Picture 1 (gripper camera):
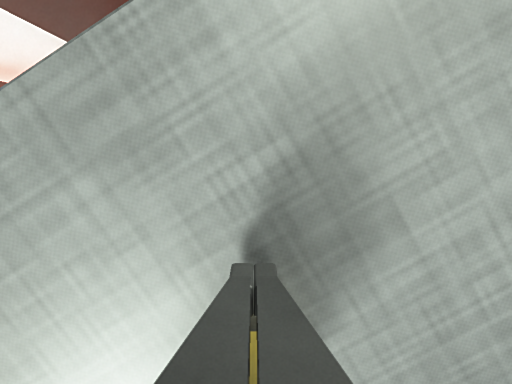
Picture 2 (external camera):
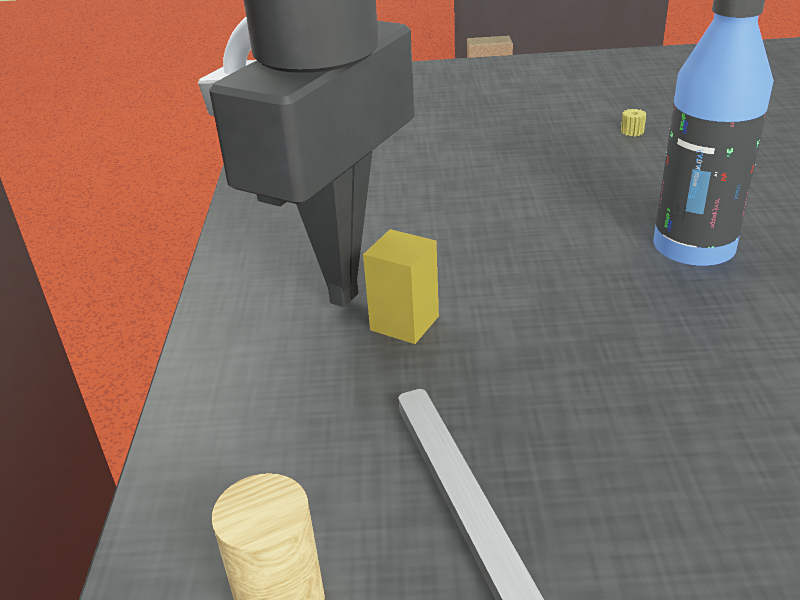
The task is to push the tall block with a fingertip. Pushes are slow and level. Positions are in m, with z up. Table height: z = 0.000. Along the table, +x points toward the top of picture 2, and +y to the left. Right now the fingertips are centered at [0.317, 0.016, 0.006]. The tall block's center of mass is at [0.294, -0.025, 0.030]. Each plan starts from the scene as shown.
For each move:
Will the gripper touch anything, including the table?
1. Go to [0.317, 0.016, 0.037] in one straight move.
No
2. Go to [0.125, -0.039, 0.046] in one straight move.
Yes
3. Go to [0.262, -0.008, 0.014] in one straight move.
Yes
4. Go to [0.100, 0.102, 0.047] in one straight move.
No
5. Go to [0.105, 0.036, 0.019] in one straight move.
Yes
